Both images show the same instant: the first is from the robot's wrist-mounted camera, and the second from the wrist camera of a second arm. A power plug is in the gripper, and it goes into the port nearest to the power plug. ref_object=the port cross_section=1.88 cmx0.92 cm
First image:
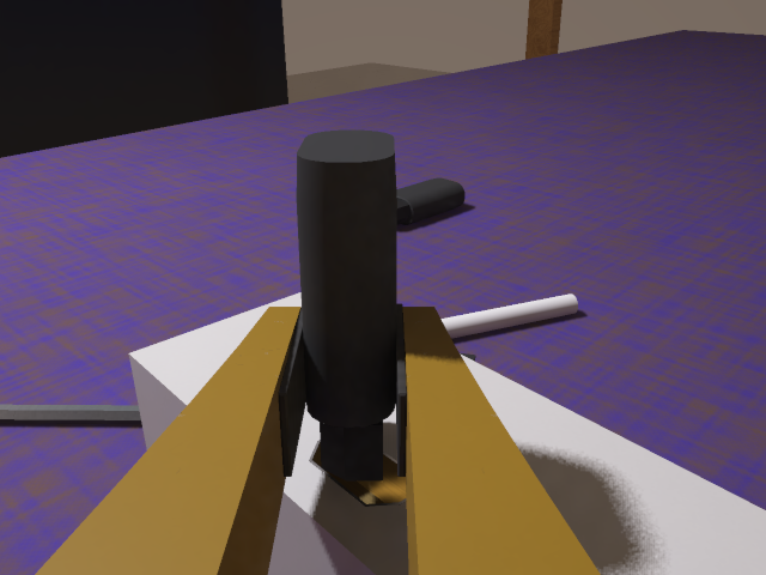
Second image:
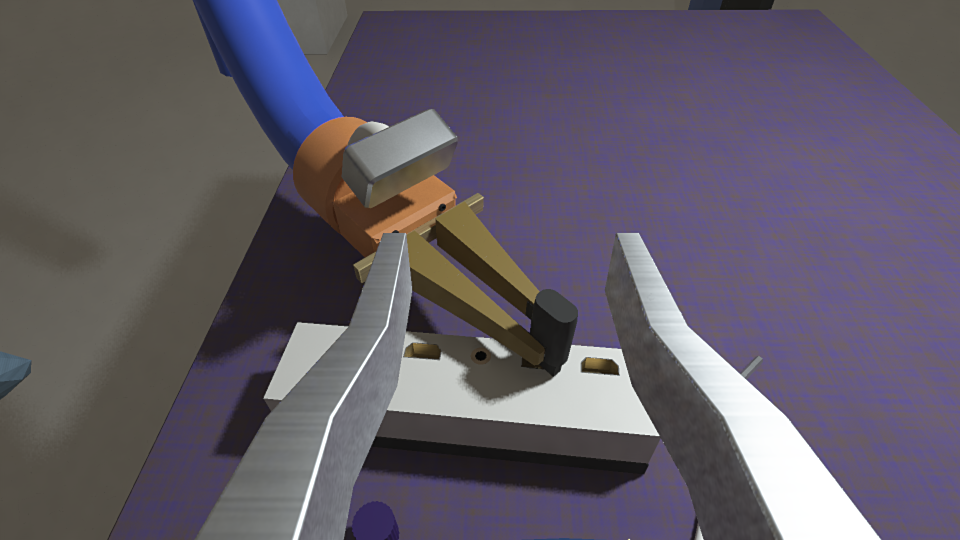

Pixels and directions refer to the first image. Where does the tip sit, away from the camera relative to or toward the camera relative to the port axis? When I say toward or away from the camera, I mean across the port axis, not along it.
Away
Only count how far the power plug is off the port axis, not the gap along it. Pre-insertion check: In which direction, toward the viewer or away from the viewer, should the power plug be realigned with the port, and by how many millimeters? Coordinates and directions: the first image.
Toward the viewer, 3.0 mm
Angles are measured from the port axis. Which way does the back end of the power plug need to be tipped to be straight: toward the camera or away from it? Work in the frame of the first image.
The back end needs to be tipped toward the camera.
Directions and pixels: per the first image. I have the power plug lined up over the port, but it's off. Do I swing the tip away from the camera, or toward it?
Away from the camera.
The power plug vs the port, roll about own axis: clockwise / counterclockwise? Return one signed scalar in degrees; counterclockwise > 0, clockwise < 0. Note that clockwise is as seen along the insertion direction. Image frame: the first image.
-41.5
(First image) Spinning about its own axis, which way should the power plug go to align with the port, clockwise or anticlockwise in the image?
It should go anticlockwise.
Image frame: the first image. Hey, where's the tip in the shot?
(354, 443)
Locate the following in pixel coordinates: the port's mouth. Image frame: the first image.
(361, 467)
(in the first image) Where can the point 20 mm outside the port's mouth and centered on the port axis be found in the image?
(358, 354)
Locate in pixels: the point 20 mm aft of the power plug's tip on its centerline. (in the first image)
(351, 326)
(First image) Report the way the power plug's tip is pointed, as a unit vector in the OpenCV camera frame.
[0.00, 0.92, 0.39]
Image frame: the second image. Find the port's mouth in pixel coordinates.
(539, 360)
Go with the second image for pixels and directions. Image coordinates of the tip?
(545, 360)
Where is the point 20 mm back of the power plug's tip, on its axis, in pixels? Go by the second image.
(550, 338)
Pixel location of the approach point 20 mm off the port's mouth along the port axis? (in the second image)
(542, 337)
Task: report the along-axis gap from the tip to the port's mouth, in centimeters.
0.23 cm
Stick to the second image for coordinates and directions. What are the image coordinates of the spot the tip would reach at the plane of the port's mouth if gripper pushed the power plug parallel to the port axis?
(545, 363)
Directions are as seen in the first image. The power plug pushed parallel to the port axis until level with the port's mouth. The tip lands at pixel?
(354, 455)
